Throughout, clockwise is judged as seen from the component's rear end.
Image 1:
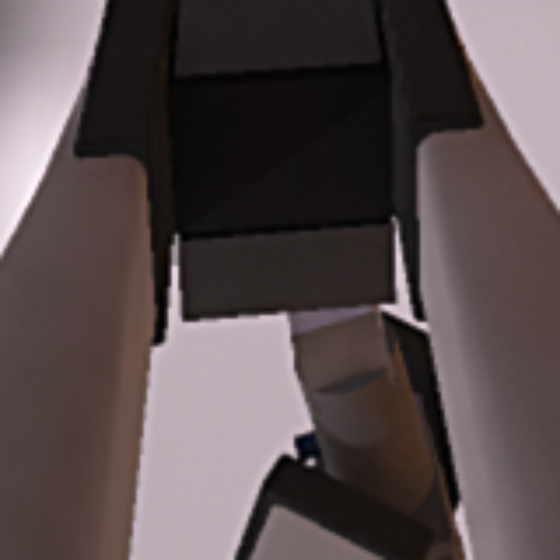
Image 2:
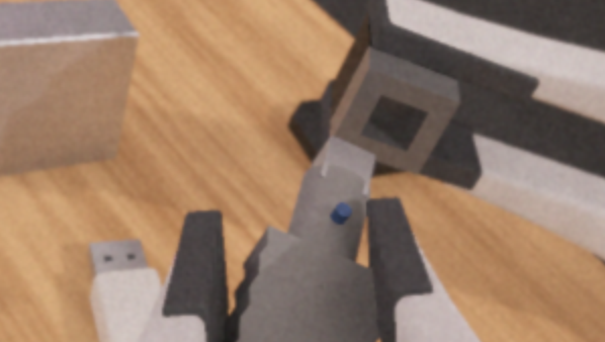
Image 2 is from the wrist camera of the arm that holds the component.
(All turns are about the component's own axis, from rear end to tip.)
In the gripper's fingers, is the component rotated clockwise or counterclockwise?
clockwise

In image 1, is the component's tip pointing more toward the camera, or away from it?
toward
